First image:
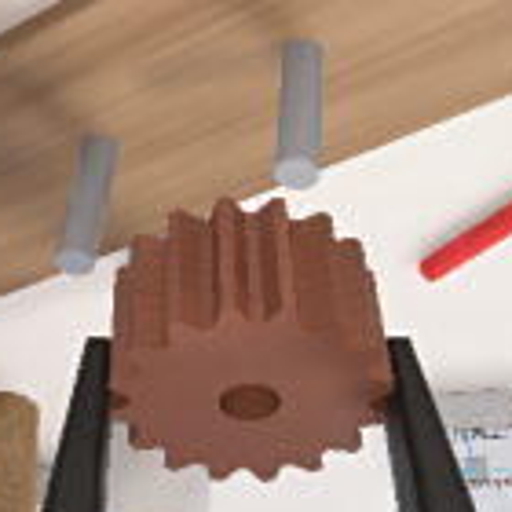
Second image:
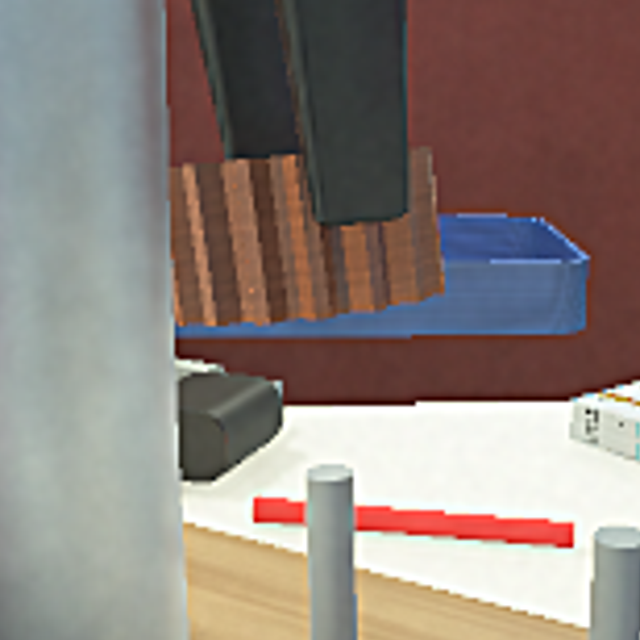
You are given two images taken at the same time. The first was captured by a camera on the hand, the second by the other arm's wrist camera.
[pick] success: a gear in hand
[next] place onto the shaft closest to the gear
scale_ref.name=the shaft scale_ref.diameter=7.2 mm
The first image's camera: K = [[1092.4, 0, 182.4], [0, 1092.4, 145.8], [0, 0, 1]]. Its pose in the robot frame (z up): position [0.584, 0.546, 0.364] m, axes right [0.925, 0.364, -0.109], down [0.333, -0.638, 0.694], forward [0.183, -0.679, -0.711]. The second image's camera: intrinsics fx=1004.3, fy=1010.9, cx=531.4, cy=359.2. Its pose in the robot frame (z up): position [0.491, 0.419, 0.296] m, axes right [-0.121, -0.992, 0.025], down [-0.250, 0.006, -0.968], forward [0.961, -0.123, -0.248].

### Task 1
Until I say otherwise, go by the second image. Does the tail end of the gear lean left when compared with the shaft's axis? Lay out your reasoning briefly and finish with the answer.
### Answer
Leading end at (312, 303)
10 mm back along its center line: (303, 228)
If it were straight, that would be at (310, 229)
The difference has a component of 7.4 px left
At about 7.68 px/mm, that's 7.4 / 7.68 = 1.0 mm
Its tail end leans asin(1.0 / 10) = 6° that way, so its leading end points right
Answer: yes
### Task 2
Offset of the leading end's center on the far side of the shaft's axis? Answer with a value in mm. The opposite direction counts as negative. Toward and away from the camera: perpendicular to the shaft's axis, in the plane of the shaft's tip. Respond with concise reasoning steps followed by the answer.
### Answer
The second image: leading end at (312, 303), shaft at (329, 472)
The first image: leading end at (243, 290), shaft at (297, 174)
Let g be the gap along the axis, d the offset away from the second image's camera, and s the offset to the right in the second image
s ≈ -1.7 mm
In the second image it looks 22.7 mm out along the axis: 0.94 g + 0.35 d = 22.7
In the first image it looks -6.7 mm across the axis (right is positive): 0.95 d - 0.32 s = -6.7
Solving: g = 27.0 mm, d = -7.6 mm
Answer: -7.6
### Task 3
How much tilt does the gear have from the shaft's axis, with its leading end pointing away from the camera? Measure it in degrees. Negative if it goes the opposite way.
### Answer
-5
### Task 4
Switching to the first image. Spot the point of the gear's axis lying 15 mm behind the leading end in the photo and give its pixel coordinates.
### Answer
(248, 376)
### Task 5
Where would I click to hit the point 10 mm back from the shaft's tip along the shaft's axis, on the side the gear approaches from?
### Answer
(295, 221)
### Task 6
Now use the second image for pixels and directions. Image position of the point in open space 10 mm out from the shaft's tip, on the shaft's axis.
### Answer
(327, 408)
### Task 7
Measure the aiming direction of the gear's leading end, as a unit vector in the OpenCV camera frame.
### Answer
[0.09, 0.98, 0.19]
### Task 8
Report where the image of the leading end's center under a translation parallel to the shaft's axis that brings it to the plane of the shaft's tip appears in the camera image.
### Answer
(318, 492)
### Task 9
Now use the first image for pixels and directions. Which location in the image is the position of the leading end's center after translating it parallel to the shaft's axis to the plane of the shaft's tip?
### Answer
(255, 154)
